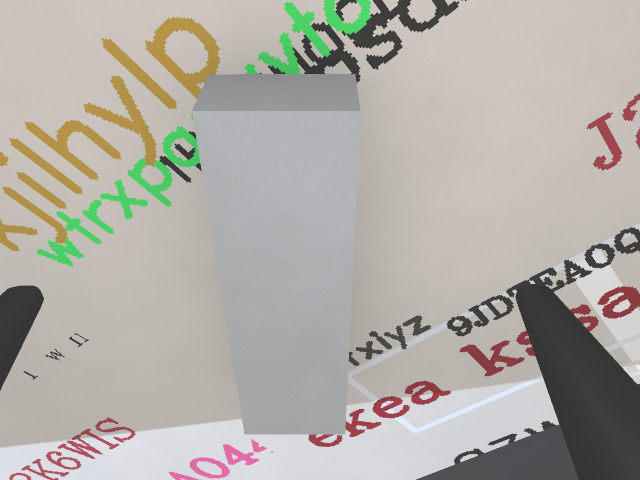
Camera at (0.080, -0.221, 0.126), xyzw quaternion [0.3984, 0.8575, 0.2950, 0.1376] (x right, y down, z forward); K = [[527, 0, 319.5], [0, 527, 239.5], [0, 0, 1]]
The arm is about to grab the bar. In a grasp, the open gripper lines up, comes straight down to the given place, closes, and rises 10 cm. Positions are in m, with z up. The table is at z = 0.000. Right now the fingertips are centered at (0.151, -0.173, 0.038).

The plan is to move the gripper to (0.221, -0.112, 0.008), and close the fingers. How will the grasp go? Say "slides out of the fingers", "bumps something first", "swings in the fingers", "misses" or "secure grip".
misses

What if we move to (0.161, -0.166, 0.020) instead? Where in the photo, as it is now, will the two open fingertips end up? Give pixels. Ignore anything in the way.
(77, 282) and (482, 281)
